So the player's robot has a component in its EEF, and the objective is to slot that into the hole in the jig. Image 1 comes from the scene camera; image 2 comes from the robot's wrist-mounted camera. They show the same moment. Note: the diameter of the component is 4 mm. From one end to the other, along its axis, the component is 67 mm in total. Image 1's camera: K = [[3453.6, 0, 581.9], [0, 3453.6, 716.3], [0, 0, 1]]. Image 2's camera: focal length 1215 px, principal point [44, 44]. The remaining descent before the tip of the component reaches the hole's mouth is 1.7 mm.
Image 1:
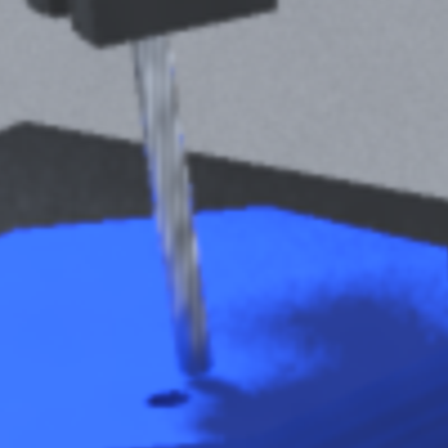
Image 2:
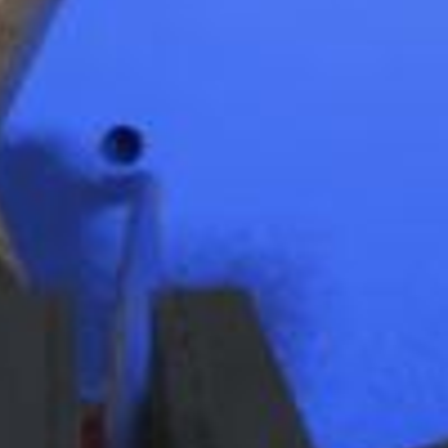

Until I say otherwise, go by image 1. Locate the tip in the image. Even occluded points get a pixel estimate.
[196, 367]
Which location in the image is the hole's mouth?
[168, 399]
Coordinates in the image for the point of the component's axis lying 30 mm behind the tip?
[160, 114]
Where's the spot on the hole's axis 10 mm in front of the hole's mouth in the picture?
[156, 312]
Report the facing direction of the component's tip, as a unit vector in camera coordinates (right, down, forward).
[0.06, 0.82, 0.56]
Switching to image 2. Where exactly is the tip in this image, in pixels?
[148, 190]
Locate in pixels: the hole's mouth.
[122, 146]
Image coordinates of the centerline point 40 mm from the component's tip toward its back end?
[129, 379]
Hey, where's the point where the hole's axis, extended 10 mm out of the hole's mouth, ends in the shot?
[127, 183]
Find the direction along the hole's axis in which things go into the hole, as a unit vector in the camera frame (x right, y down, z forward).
[0.00, -0.32, 0.95]
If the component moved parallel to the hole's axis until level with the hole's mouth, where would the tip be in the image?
[147, 183]
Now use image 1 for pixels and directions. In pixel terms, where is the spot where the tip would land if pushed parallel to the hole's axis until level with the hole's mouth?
[198, 381]
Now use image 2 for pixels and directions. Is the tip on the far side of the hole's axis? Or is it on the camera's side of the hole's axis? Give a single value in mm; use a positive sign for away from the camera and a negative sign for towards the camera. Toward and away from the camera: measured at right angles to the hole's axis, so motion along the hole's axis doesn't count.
5.1
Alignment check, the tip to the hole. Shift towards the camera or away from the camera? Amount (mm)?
Towards, 5.1 mm
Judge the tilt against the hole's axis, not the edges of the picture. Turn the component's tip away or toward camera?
toward
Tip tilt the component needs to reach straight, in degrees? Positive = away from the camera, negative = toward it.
-3.9°
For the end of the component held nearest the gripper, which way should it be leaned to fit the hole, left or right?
right
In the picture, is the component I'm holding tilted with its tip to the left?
No
